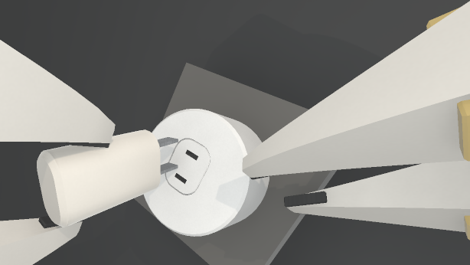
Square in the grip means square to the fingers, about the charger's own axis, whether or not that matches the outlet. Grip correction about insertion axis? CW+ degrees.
+17°
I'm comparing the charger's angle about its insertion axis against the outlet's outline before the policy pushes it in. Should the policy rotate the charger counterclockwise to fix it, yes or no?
No.
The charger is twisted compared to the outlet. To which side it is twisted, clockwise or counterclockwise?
Counterclockwise
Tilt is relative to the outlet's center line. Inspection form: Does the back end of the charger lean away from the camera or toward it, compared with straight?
The back end leans 7° away from the camera.
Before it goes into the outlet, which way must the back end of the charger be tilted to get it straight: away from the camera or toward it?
The back end must be tilted 7° toward the camera.
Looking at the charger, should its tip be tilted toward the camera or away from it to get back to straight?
away
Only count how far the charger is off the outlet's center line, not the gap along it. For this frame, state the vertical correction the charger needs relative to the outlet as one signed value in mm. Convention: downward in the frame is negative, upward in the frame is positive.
-6.7 mm
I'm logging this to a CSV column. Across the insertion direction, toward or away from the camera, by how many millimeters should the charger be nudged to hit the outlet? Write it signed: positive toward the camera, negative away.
5.7
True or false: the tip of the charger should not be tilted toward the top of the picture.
True
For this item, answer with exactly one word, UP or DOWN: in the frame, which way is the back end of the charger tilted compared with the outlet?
DOWN
